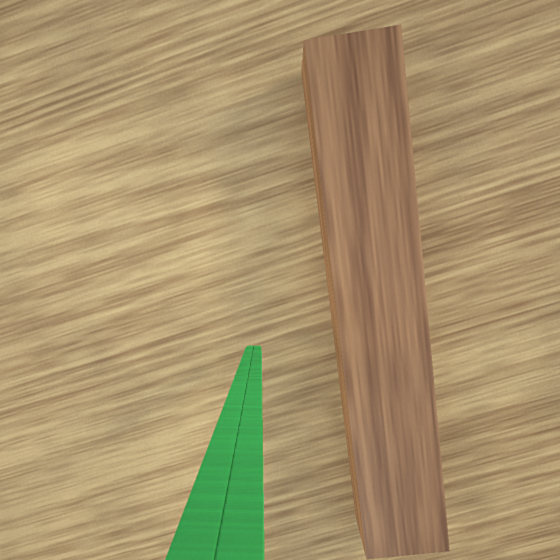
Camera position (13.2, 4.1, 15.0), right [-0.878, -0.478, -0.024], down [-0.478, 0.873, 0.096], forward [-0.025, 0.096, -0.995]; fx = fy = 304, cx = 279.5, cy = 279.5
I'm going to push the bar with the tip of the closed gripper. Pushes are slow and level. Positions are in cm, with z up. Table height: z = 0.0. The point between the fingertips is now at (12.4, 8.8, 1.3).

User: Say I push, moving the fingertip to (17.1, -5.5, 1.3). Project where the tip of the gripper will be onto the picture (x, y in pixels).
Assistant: (315, 3)

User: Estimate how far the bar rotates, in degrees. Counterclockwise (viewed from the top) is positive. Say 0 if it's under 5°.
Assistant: 0
